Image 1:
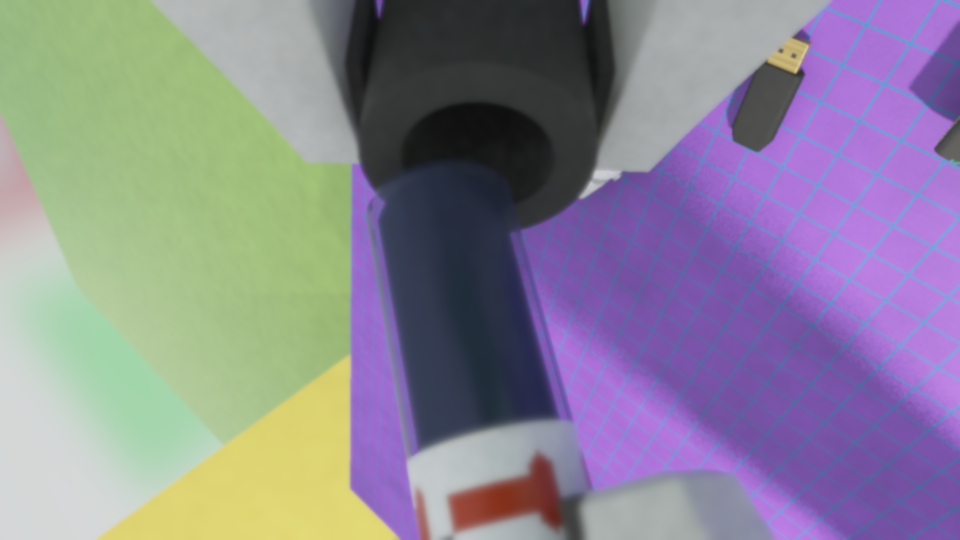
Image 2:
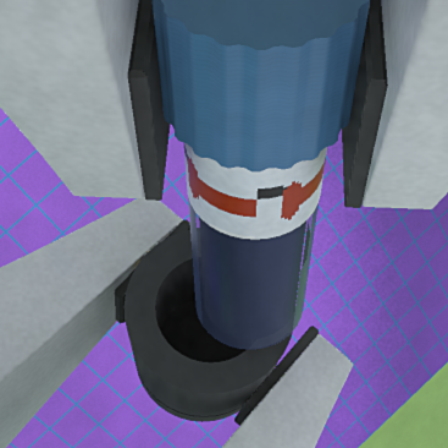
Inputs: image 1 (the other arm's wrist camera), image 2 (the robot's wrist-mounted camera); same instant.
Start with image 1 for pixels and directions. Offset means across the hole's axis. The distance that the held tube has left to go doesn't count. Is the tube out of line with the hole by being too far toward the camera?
No
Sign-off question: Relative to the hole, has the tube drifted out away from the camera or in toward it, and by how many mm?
Out away from the camera, 3.2 mm
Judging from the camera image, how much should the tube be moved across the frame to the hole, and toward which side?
3.7 mm toward the right
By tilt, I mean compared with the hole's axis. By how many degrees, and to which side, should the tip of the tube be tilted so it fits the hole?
14° to the right
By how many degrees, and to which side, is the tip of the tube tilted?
14° to the left
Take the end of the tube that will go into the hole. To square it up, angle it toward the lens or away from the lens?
Away from the lens
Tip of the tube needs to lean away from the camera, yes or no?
Yes
